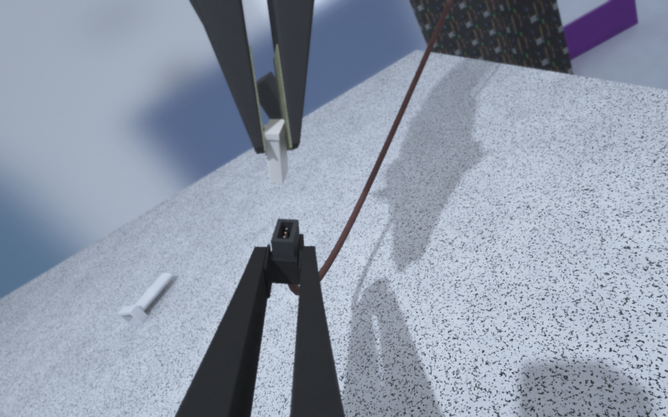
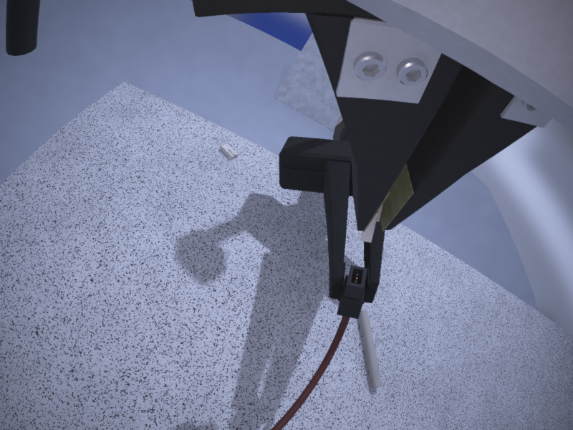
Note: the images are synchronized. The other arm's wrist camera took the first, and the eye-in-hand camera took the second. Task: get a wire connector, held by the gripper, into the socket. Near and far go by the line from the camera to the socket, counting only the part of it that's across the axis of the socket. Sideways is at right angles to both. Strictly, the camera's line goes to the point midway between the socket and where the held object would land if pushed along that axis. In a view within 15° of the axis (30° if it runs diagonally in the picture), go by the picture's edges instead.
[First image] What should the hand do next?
It's lined up and straight, so slide it straight in.

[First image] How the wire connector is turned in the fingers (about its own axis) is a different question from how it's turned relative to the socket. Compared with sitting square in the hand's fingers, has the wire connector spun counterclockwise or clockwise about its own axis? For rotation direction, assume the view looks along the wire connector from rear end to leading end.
Clockwise
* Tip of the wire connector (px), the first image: [279, 176]
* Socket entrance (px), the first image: [285, 230]
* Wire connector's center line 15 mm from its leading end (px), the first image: [275, 139]
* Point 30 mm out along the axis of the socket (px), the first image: [278, 167]
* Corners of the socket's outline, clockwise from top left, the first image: [281, 221], [293, 222], [289, 238], [276, 238]
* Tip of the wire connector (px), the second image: [366, 235]
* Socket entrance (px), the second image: [357, 276]
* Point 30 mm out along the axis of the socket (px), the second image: [368, 228]
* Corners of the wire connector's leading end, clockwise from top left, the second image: [362, 227], [372, 229], [371, 243], [360, 241]
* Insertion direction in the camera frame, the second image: [-0.01, 0.83, 0.56]
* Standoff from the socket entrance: 26.3 mm
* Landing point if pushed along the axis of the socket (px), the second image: [357, 276]
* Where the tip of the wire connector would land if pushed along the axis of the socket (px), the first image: [285, 230]

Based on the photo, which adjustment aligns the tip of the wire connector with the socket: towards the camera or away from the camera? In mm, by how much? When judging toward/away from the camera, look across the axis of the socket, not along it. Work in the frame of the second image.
0.0 mm

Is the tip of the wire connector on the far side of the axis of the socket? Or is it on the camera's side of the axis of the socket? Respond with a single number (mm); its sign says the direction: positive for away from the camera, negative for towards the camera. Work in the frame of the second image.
0.0

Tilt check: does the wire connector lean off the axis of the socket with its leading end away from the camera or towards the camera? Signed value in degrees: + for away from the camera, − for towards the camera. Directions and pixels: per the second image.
0
